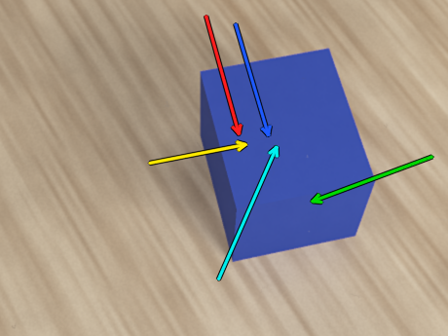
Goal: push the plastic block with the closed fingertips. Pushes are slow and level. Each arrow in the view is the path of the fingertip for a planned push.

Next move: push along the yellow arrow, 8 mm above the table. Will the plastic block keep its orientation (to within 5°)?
No.

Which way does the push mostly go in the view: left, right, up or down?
right

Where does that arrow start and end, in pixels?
From (150, 163) to (245, 144)
